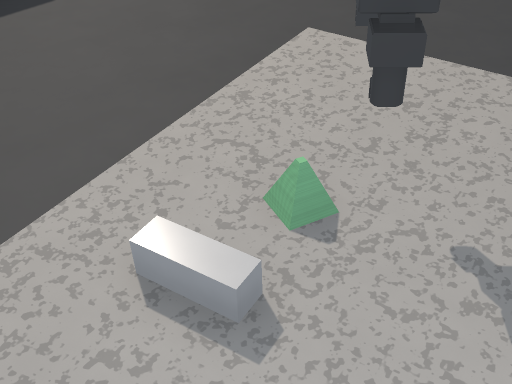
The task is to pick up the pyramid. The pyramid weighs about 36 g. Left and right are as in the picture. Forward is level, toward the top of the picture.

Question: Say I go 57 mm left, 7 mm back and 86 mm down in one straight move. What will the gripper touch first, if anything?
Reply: Nothing
